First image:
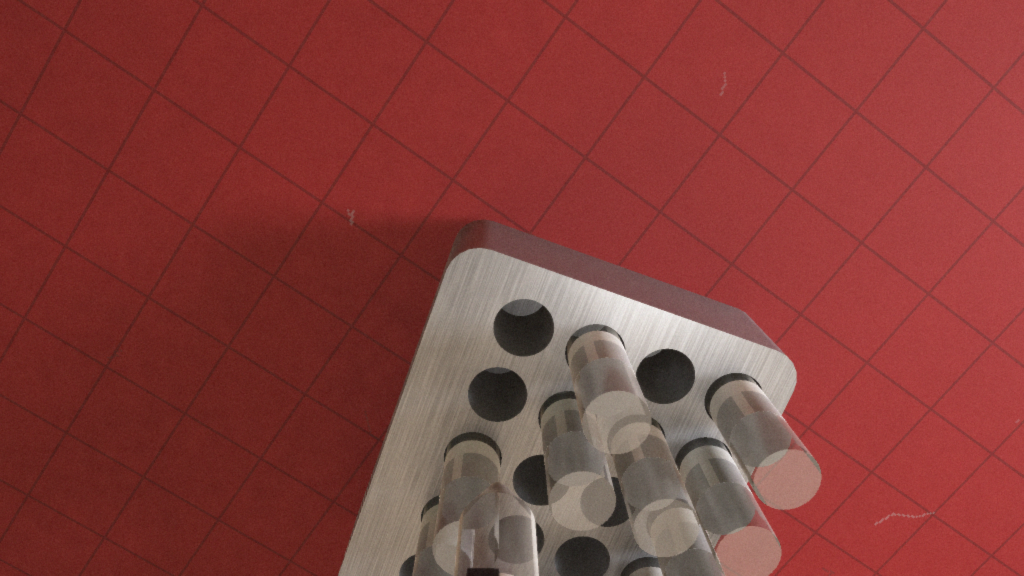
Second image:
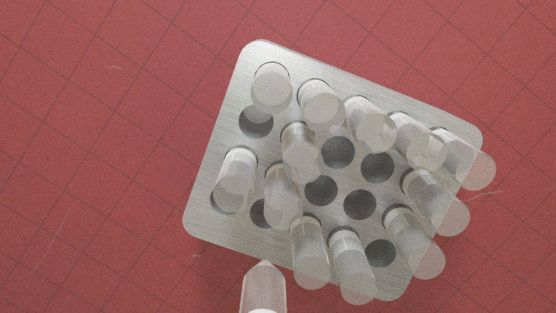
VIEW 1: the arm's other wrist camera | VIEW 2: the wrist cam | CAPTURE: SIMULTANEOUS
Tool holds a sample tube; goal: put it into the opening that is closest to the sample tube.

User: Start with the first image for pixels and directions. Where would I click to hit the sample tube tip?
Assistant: (497, 489)

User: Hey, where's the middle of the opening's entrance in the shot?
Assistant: (497, 394)

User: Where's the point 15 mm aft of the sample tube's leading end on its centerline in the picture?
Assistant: (497, 534)

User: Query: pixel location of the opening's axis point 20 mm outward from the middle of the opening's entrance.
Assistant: (496, 431)

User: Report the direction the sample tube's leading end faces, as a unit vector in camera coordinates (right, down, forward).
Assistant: [-0.01, -0.28, 0.96]

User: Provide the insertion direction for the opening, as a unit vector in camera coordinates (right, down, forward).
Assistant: [-0.01, -0.28, 0.96]

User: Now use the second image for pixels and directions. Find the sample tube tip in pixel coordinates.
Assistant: (264, 264)

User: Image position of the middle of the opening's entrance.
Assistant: (266, 213)

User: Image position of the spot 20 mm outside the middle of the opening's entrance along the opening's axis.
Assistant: (265, 233)

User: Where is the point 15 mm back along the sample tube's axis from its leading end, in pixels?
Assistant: (264, 288)

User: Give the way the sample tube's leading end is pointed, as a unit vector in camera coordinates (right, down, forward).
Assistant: [-0.01, -0.28, 0.96]

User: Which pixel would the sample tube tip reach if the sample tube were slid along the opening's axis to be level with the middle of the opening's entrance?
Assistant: (266, 212)

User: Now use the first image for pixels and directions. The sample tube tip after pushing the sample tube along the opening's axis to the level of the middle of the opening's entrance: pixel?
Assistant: (499, 395)
